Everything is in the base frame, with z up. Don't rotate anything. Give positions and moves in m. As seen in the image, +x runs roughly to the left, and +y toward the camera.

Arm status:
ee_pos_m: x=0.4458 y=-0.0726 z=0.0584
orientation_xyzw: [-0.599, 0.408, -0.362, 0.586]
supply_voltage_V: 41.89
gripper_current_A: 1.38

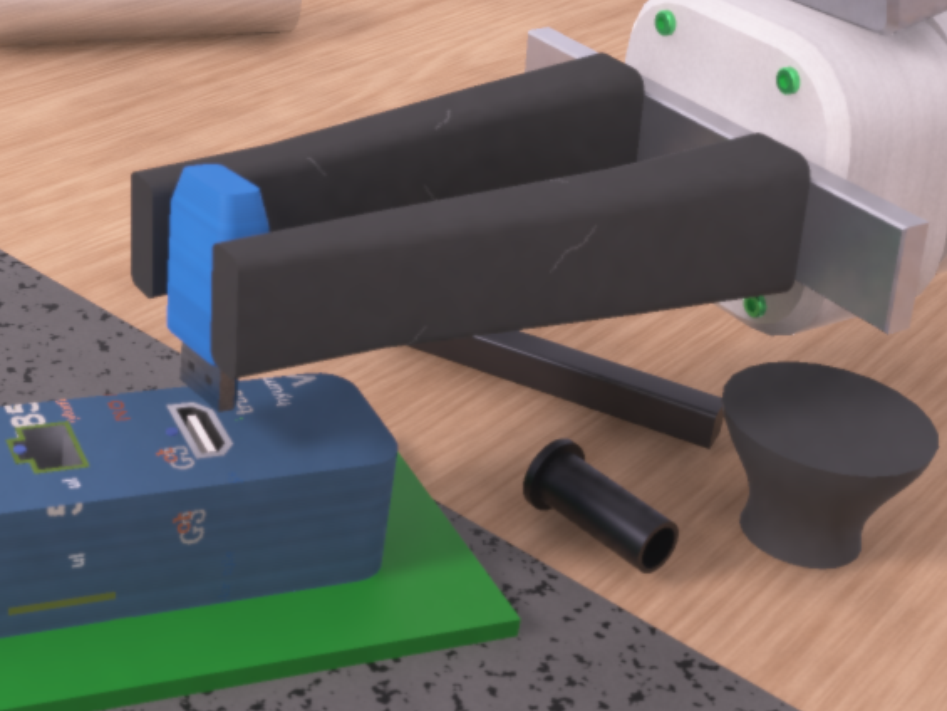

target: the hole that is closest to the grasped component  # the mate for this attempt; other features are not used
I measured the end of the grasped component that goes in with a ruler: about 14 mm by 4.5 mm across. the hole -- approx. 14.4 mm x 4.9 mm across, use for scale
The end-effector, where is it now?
x=0.4458 y=-0.0726 z=0.0584
